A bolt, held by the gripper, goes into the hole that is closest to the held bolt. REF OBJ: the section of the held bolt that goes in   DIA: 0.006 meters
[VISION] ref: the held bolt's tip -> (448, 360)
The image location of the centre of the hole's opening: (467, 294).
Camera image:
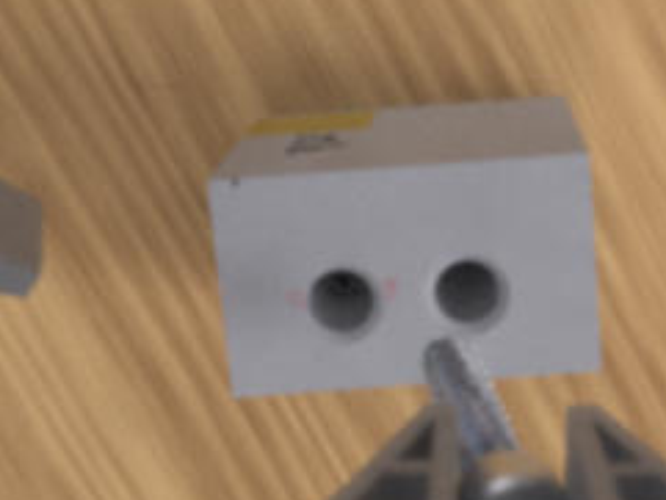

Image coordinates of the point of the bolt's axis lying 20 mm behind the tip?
(481, 441)
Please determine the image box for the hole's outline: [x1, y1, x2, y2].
[433, 262, 500, 326]
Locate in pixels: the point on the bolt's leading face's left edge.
(420, 361)
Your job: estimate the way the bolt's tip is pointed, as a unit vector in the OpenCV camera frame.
[-0.17, -0.23, 0.96]
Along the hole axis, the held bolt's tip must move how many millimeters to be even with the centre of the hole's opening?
11 mm
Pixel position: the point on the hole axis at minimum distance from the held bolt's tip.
(467, 327)
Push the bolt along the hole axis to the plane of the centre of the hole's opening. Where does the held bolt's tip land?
(449, 325)
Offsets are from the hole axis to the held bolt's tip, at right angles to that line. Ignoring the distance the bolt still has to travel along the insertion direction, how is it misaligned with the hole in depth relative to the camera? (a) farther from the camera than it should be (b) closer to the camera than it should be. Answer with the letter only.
a
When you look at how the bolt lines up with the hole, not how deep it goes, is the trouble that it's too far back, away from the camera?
Yes
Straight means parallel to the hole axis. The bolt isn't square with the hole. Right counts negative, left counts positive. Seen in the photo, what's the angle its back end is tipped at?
-9°
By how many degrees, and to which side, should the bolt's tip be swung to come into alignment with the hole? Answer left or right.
9 degrees, right
